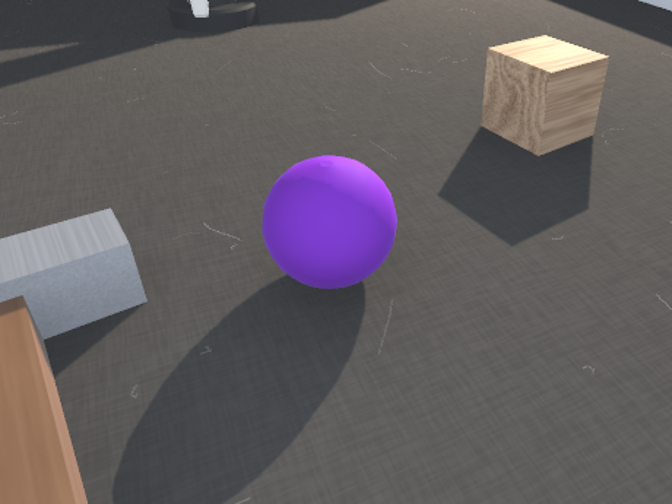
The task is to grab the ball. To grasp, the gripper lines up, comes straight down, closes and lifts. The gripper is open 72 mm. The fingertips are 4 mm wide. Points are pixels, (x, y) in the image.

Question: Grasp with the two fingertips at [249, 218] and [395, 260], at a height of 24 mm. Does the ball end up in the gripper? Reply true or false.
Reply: true
